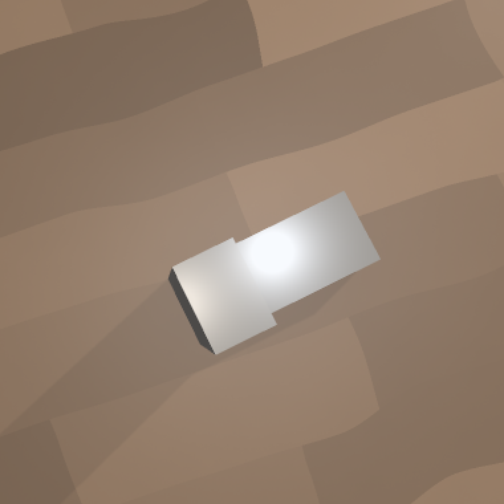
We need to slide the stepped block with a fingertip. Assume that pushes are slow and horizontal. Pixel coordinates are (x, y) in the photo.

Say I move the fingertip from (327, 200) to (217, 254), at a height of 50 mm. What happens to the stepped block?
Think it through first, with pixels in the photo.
In the photo, it goes mostly left.
The center of mass is at (249, 280). Projected to the push's height, it's at (266, 274).
The push's line passes above the center of mass.
Pushing left, above the center of mass, turns it counterclockwise.
Answer: It slides, and turns counterclockwise by about 15° (seen from above).
